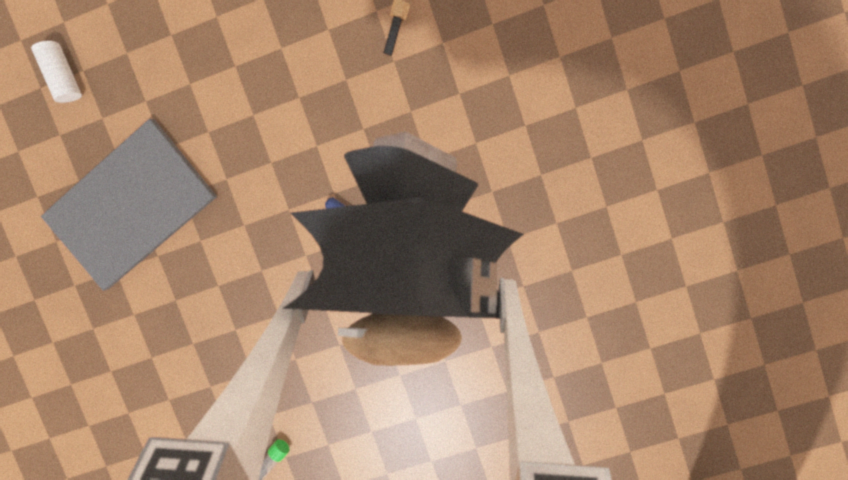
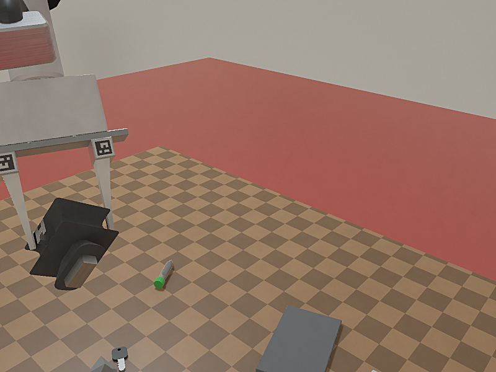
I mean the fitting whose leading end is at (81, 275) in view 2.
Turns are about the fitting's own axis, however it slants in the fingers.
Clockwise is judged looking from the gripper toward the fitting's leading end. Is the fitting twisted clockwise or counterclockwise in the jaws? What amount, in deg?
counterclockwise, 31.7°
